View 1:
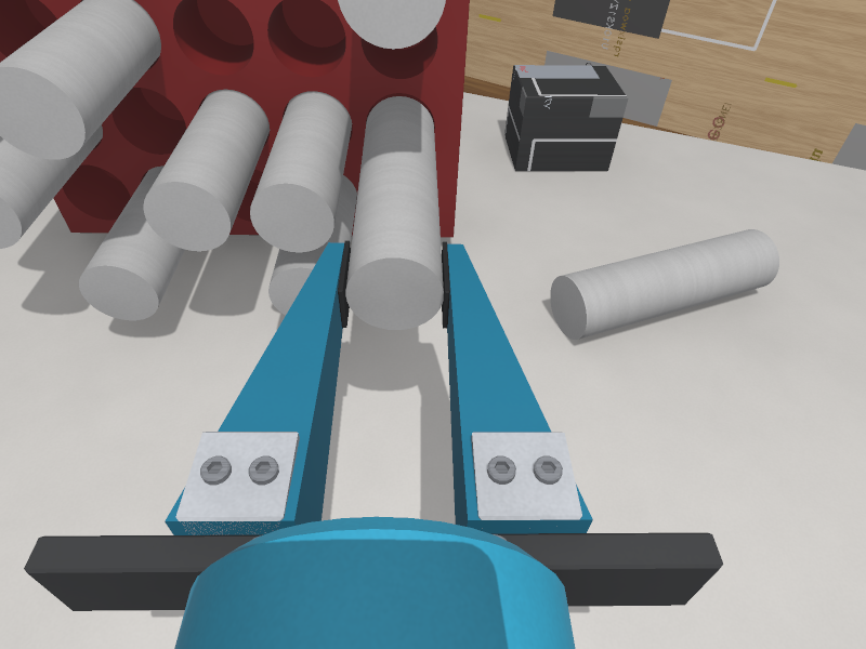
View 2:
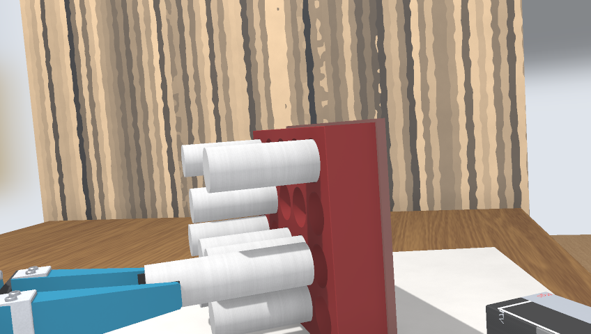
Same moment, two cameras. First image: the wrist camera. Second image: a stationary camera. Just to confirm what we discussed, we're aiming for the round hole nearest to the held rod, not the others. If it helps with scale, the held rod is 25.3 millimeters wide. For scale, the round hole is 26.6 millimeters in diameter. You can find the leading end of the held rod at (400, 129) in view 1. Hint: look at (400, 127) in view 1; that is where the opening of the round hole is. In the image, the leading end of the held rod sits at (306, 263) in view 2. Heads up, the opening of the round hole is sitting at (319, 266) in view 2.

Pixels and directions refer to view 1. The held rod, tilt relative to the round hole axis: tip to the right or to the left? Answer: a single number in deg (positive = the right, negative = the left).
-0.4
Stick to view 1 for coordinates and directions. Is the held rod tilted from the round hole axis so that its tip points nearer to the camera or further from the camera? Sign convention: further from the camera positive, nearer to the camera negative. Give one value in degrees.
-0.1
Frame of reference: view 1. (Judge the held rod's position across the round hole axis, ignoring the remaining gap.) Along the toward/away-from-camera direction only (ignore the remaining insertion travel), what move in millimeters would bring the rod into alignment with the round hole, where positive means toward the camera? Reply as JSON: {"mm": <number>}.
{"mm": -2.9}
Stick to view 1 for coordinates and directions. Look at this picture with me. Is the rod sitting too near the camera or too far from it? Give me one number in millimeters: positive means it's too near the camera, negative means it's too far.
+2.9 mm
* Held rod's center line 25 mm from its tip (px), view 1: (399, 164)
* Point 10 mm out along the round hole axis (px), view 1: (399, 139)
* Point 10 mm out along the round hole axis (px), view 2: (303, 268)
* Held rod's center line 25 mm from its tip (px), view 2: (266, 269)
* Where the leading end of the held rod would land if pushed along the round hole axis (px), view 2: (319, 261)
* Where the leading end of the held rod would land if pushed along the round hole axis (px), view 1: (400, 120)
